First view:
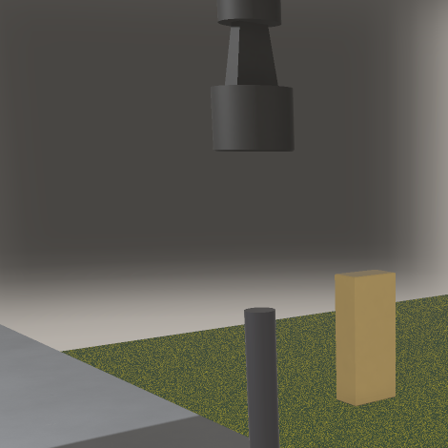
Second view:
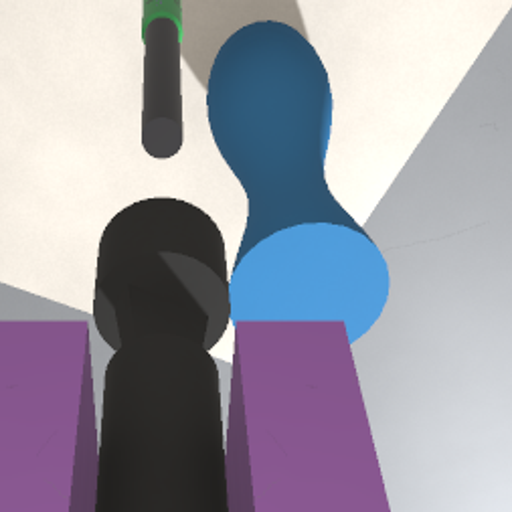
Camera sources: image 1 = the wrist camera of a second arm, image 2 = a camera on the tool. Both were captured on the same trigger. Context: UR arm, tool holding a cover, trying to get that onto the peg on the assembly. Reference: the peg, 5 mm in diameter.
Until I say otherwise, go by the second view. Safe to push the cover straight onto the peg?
Yes. It's lined up and straight, so push it straight on.
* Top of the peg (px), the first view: (259, 309)
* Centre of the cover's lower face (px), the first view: (254, 151)
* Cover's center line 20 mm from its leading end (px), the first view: (249, 16)
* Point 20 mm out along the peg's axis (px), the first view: (255, 185)
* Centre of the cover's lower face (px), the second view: (161, 254)
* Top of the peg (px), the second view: (162, 138)
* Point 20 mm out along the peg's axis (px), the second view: (162, 227)
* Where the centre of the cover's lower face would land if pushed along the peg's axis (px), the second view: (161, 138)
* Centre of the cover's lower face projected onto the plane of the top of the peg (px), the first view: (259, 309)
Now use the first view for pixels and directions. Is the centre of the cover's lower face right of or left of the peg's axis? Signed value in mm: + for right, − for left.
0
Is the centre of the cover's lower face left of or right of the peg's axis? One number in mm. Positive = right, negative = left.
0
